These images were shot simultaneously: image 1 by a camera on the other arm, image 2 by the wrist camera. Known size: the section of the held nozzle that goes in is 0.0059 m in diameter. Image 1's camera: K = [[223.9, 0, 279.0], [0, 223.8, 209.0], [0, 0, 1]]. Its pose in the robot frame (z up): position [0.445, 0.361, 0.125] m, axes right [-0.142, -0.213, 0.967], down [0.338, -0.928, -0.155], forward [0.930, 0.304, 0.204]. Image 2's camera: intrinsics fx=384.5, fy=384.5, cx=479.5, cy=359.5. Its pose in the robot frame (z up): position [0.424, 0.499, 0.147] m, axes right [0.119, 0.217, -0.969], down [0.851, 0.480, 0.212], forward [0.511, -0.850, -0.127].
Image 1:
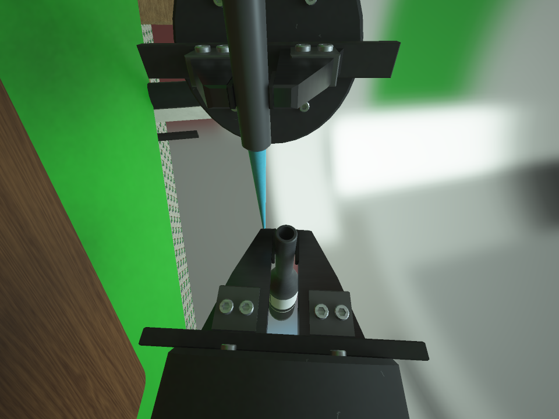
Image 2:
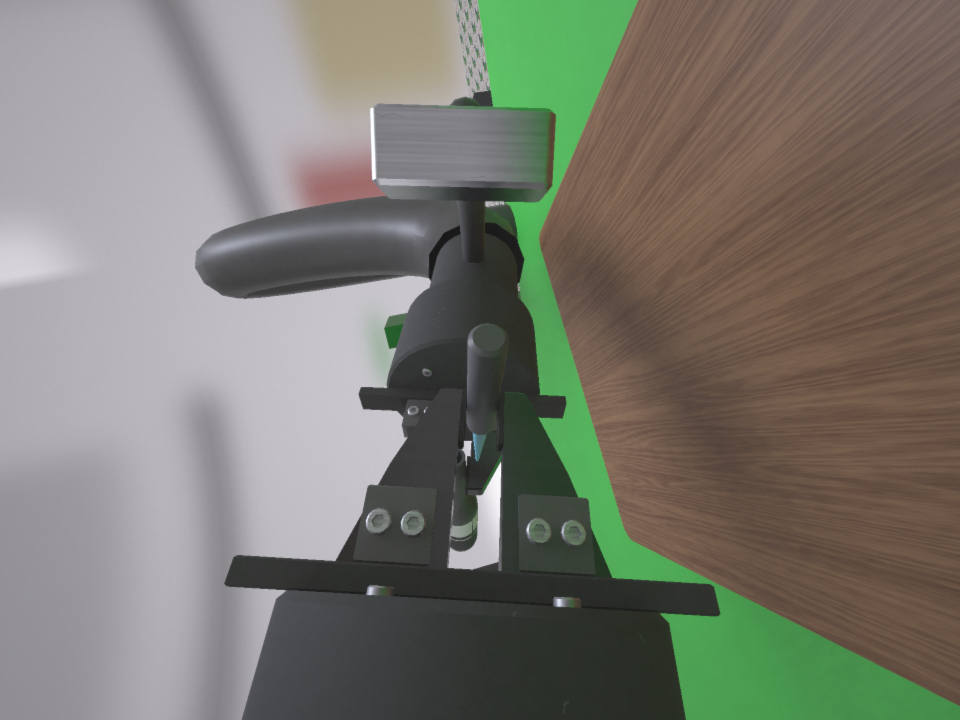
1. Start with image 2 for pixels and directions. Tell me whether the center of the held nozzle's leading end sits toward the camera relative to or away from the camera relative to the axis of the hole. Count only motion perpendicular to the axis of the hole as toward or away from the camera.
toward

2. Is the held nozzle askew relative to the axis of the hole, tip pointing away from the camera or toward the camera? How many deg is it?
away, 8°

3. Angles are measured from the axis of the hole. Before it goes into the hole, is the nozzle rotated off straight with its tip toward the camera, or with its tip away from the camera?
It's rotated with its tip away from the camera.

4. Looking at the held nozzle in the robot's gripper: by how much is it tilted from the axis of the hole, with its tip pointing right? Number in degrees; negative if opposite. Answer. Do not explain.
-1
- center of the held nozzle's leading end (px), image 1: (264, 227)
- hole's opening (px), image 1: (286, 233)
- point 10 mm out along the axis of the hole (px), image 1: (287, 219)
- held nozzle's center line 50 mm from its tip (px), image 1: (253, 108)
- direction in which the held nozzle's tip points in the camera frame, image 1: [0.01, 0.73, 0.68]
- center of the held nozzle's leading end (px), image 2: (477, 459)
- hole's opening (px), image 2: (453, 457)
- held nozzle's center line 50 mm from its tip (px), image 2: (482, 407)
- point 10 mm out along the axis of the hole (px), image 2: (452, 445)
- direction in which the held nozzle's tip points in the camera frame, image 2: [-0.03, 0.53, 0.85]
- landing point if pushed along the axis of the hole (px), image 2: (477, 461)
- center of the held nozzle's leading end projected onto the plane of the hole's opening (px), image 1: (264, 229)
